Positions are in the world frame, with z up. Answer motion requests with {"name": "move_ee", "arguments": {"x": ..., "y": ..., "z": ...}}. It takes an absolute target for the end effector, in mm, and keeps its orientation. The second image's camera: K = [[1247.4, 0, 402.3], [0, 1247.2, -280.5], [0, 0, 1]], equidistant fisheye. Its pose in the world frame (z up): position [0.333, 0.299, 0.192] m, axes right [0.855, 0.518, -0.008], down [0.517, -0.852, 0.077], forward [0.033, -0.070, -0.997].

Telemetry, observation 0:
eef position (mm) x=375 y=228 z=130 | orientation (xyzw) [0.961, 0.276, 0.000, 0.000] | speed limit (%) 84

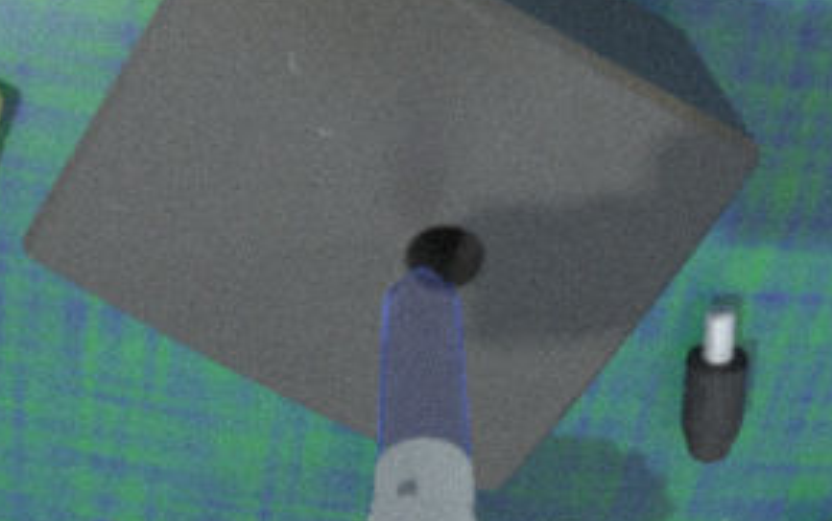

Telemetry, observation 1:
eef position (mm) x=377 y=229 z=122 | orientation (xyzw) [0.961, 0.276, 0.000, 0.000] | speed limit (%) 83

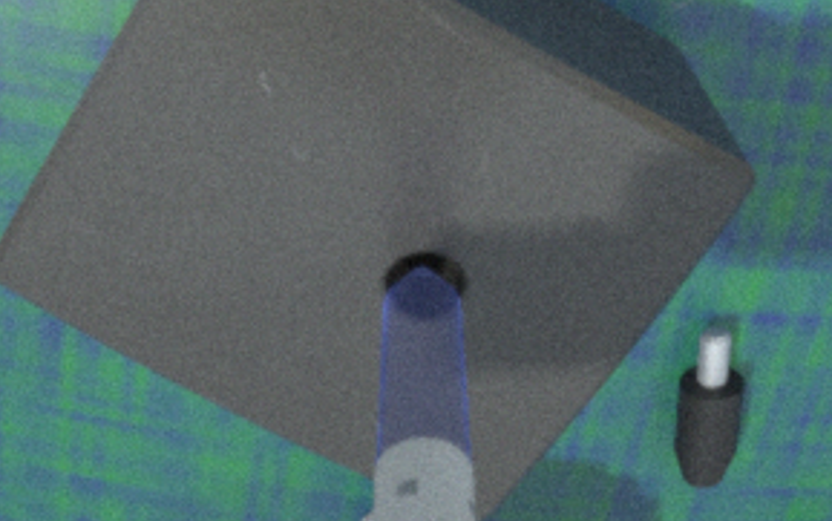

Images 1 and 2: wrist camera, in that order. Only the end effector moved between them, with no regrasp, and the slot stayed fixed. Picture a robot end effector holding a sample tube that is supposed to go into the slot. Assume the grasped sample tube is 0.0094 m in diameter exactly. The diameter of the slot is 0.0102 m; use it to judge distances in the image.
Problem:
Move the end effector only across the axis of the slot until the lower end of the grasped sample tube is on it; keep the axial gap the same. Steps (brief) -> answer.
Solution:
Now at x=377 y=229 z=122
Move by x=1 y=-2 z=0
x: 377 + 1 = 378
y: 229 - 2 = 227
z: 122 + 0 = 122
Answer: {"name": "move_ee", "arguments": {"x": 378, "y": 227, "z": 122}}

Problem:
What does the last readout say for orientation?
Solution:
[0.961, 0.276, 0.000, 0.000]
